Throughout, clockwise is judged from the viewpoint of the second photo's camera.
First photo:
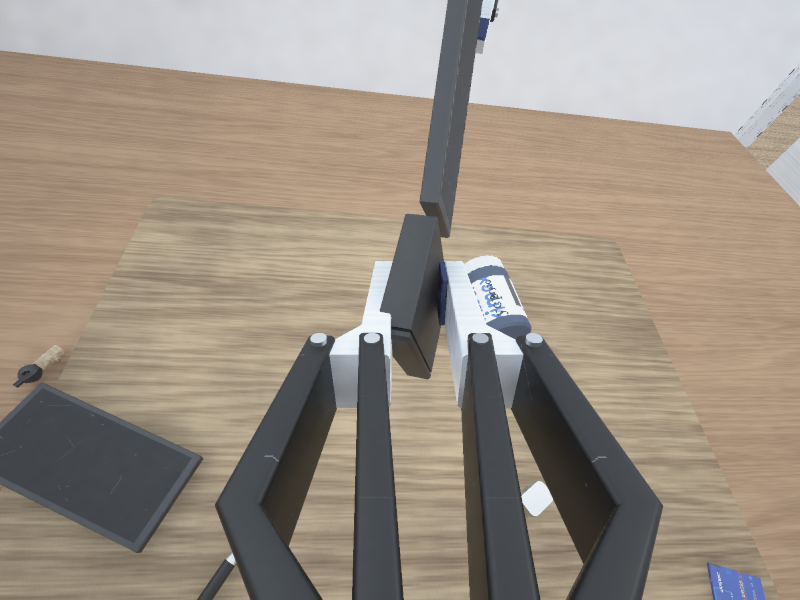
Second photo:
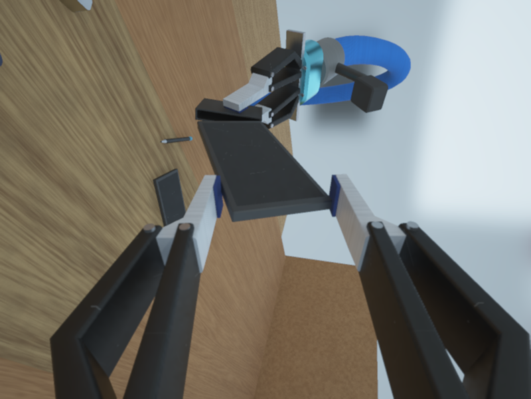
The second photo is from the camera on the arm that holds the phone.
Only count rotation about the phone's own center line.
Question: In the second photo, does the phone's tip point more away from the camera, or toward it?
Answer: Away
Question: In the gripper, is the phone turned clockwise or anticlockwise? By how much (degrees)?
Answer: Clockwise, 8°
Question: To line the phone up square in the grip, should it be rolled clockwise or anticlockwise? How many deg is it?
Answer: Anticlockwise, 8°
